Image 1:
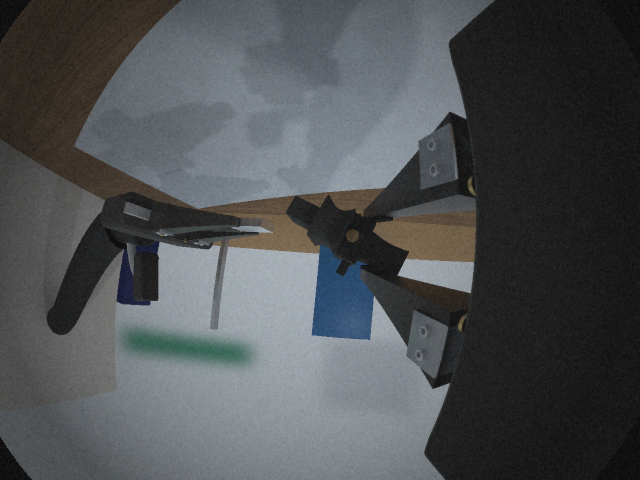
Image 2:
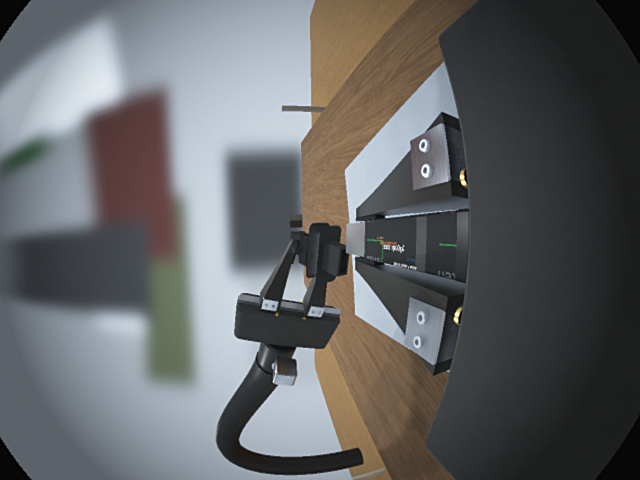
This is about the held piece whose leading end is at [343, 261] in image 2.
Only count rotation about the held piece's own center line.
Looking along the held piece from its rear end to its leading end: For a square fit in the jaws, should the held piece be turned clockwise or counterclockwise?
counterclockwise
